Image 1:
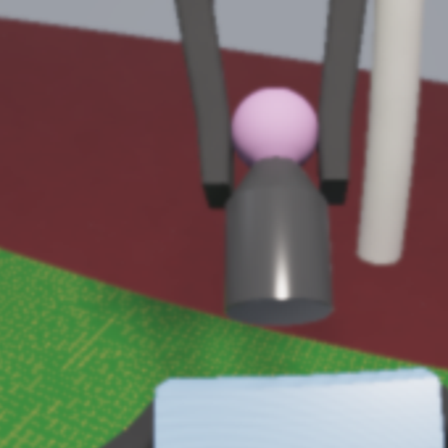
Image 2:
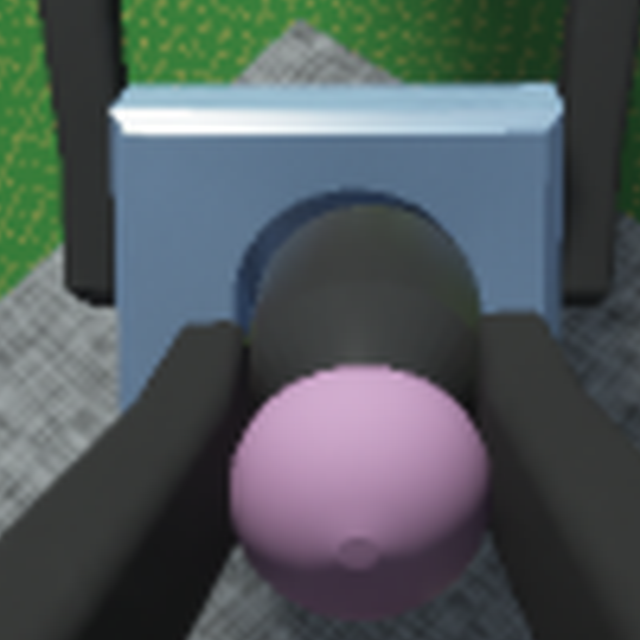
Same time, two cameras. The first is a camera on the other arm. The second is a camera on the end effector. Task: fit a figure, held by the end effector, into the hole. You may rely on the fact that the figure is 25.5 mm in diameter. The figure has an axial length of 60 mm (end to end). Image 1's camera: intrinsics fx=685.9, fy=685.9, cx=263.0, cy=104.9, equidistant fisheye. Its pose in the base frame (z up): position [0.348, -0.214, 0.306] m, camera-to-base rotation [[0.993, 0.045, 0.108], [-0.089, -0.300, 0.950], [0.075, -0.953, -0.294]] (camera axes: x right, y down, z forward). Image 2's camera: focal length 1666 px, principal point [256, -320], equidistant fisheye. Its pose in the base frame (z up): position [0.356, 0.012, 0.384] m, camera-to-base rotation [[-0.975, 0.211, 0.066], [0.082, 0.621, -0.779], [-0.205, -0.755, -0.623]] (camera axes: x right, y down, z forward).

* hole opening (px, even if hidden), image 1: [290, 390]
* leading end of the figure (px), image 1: [278, 313]
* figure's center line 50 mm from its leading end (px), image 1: [274, 127]
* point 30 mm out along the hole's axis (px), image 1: [287, 269]
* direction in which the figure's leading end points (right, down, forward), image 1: [0.01, 0.85, -0.52]
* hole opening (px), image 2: [353, 303]
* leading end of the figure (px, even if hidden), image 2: [369, 308]
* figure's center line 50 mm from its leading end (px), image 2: [360, 501]
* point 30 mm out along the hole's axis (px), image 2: [348, 392]
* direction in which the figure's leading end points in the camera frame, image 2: [0.08, 0.03, 1.00]
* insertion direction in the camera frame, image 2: [0.08, 0.04, 1.00]
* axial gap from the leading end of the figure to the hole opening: 17.5 mm
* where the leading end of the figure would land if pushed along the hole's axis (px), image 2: [370, 262]
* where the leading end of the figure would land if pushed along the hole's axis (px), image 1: [280, 387]
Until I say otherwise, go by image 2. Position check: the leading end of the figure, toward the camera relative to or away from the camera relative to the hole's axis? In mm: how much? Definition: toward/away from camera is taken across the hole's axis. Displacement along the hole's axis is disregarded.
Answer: toward, 5.5 mm
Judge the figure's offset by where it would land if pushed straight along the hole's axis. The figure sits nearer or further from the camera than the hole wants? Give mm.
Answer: Nearer, 5.5 mm.
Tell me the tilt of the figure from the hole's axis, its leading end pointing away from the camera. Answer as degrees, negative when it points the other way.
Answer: -1
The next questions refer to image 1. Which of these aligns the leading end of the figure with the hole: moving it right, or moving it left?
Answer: right
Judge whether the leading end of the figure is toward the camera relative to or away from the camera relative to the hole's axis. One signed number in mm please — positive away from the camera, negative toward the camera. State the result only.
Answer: -5.3
